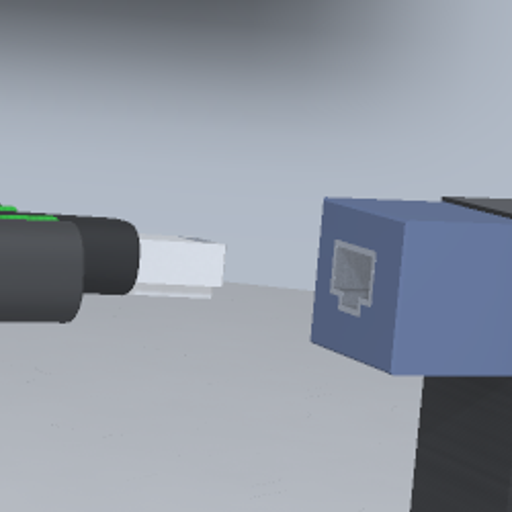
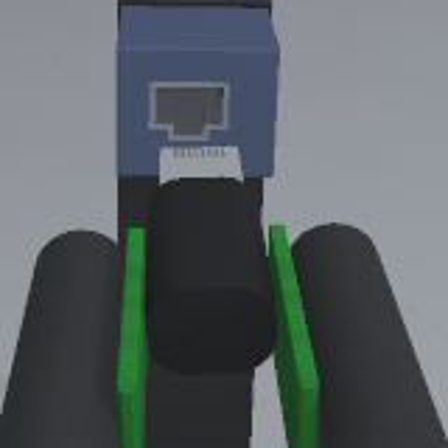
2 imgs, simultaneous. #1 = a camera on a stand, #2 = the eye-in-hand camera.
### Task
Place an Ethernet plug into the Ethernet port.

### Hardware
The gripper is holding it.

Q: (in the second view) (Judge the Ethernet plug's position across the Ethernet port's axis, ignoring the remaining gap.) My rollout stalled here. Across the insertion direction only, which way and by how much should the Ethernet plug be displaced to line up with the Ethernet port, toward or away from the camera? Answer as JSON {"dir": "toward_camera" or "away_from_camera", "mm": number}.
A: {"dir": "away_from_camera", "mm": 1.3}
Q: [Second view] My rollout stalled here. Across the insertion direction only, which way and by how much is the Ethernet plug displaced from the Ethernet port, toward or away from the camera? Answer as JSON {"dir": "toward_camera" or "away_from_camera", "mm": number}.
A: {"dir": "toward_camera", "mm": 1.3}
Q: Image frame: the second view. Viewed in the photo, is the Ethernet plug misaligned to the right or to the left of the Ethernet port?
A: Right
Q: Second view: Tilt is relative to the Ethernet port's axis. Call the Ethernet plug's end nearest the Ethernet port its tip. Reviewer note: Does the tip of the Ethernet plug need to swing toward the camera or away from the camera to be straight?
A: The tip needs to swing 2° toward the camera.
